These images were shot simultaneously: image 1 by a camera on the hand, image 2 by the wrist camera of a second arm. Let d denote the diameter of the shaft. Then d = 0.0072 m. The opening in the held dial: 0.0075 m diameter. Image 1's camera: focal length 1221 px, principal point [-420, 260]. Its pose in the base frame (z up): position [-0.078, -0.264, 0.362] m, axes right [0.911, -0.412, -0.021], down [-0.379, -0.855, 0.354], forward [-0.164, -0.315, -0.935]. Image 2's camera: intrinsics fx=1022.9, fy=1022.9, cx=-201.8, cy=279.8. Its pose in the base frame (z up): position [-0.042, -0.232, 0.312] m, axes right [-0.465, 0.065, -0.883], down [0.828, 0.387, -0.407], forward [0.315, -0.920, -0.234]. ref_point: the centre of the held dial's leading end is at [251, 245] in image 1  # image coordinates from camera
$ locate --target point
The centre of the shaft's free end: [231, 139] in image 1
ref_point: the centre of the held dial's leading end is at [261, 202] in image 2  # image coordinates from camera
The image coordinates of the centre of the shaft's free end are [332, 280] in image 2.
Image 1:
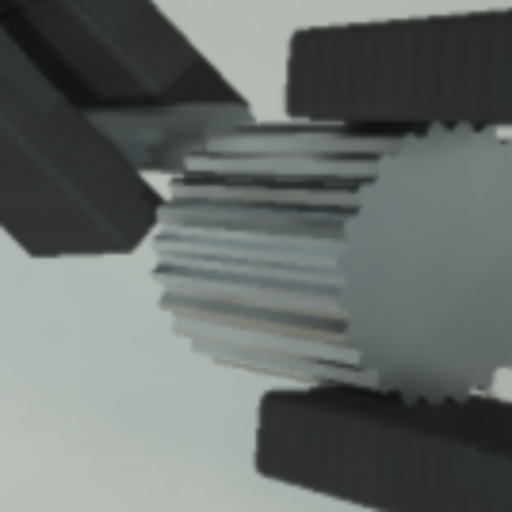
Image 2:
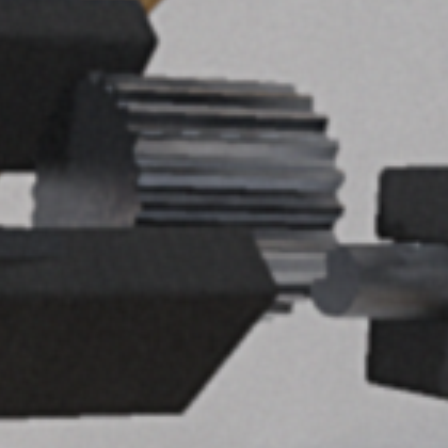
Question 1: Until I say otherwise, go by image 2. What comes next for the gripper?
Shift the held dial 7.4 mm down in the image and 7.2 mm toward the camera. Then push it straight on.
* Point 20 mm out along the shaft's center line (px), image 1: [426, 139]
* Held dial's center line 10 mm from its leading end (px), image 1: [343, 254]
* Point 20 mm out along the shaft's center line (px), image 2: [137, 277]
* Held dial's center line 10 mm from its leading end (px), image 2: [170, 200]
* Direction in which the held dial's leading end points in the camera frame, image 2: [0.98, 0.01, 0.18]
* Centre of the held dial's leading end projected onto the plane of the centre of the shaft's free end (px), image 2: [286, 203]
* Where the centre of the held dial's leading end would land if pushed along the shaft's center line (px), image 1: [228, 243]
